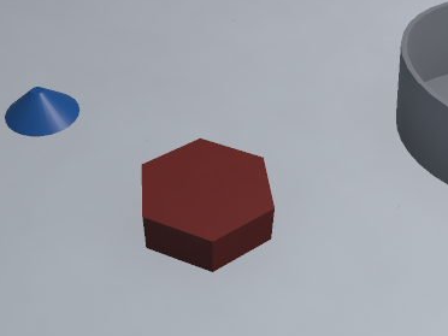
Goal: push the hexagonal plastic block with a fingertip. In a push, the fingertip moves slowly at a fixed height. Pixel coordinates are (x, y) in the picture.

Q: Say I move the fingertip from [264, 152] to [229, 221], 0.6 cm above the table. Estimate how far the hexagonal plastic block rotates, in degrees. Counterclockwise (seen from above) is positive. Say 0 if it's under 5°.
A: -36

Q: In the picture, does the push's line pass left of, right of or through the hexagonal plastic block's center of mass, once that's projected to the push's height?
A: Right of it

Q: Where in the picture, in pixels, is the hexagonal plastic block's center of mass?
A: [206, 201]
